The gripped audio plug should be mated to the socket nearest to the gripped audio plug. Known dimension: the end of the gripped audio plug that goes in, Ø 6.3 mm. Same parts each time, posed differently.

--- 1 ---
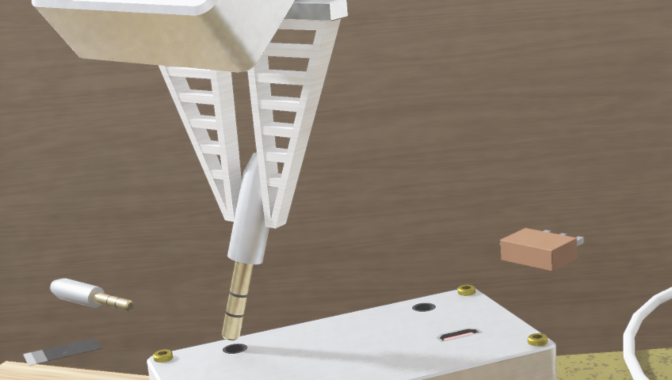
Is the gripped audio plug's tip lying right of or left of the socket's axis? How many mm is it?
1.4 mm left
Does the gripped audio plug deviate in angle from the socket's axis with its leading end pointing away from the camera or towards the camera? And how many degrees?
2° towards
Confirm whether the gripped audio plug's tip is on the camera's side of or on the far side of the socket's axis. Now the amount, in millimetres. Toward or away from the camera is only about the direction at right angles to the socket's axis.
1.9 mm to the far side
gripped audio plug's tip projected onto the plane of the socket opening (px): (230, 347)
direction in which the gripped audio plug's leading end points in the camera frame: [-0.20, 0.96, 0.20]

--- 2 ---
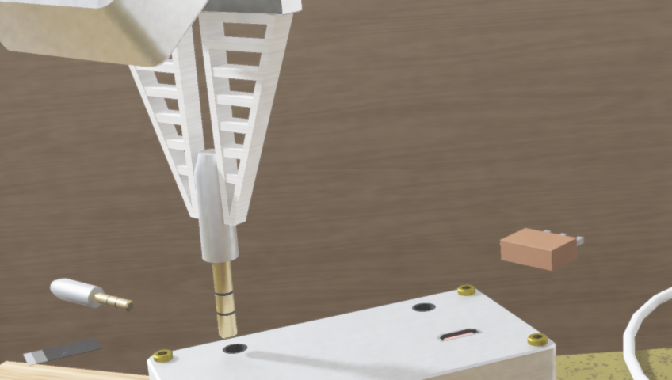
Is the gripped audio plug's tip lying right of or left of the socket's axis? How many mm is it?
1.9 mm left
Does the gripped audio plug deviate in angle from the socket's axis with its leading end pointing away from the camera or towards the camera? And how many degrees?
1° away
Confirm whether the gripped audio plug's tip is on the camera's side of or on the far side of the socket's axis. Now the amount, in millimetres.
1.4 mm to the camera's side
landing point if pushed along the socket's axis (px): (230, 350)
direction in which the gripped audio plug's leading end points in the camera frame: [0.06, 0.95, 0.29]

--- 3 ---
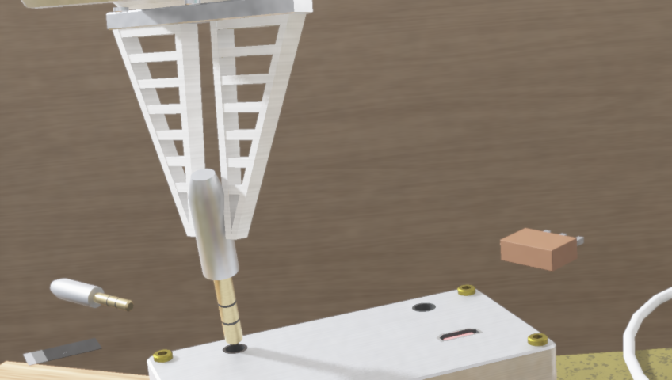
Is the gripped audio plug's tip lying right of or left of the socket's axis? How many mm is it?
0.2 mm right
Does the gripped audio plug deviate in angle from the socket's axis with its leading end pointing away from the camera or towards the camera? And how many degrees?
12° away
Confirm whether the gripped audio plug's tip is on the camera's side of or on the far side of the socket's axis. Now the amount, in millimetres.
0.2 mm to the far side
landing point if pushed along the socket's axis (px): (235, 348)
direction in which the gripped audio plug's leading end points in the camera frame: [0.11, 0.87, 0.48]

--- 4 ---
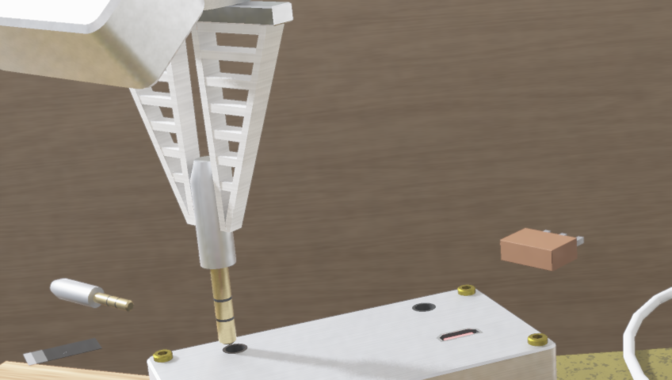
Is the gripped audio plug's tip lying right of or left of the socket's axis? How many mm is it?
2.2 mm left
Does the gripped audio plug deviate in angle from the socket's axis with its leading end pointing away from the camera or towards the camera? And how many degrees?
0°
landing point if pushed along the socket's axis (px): (228, 349)
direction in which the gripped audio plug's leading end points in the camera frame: [0.09, 0.96, 0.27]

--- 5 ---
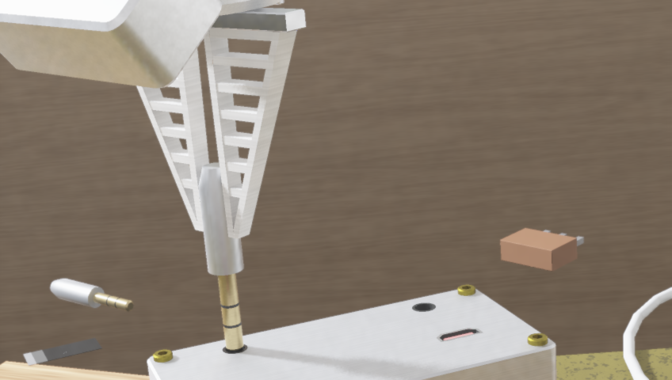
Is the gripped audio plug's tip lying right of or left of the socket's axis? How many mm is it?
0.0 mm
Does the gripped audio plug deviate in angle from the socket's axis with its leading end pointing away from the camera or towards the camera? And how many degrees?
0°
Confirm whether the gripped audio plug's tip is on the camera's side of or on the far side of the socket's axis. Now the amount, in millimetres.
0.0 mm
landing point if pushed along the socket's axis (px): (235, 348)
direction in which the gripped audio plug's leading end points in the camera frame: [0.08, 0.96, 0.28]

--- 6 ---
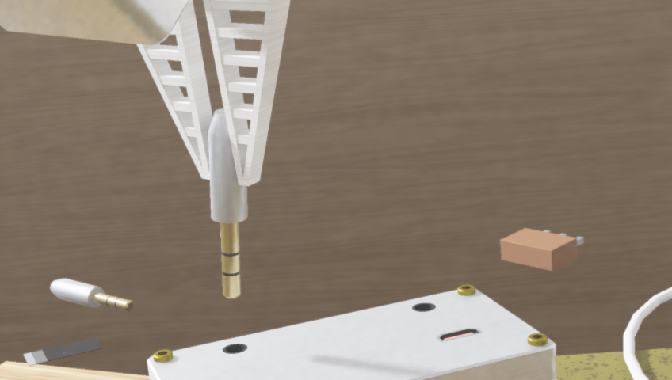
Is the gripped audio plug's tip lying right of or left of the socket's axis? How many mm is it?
1.0 mm right
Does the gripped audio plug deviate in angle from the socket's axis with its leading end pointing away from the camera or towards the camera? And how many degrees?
5° away
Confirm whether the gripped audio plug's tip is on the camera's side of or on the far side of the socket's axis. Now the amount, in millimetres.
0.8 mm to the far side
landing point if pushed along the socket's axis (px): (237, 347)
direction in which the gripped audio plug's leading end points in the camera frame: [0.00, 0.94, 0.35]

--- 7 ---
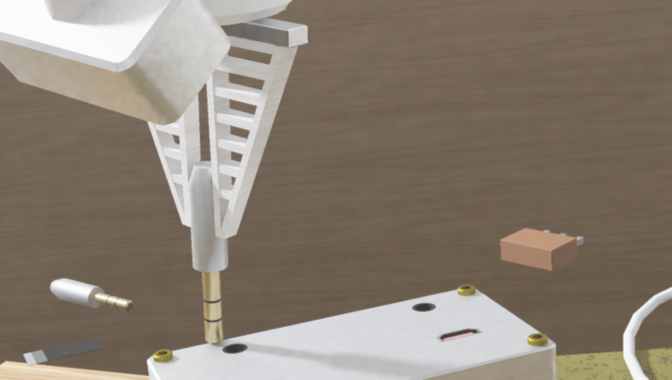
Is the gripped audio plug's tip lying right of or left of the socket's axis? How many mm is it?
7.0 mm left
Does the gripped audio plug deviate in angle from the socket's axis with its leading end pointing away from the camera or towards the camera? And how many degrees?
5° away
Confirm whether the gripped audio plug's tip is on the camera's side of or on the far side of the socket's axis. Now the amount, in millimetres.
8.5 mm to the far side
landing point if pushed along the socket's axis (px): (214, 342)
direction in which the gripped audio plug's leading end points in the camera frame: [0.01, 0.94, 0.34]

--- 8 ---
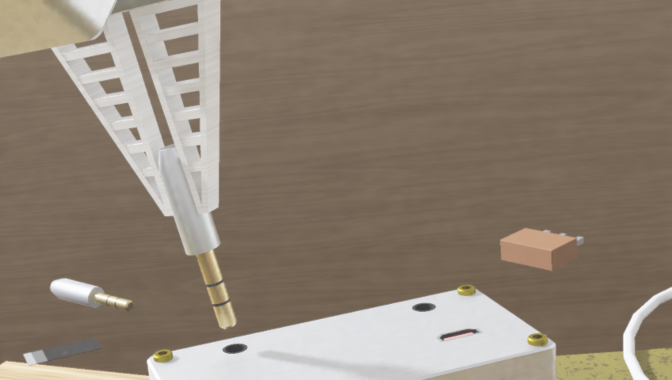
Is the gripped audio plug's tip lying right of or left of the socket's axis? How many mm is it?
1.2 mm left
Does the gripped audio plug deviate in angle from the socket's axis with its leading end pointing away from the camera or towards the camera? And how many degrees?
3° towards
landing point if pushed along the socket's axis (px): (231, 349)
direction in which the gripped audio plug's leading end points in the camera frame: [0.28, 0.93, 0.24]
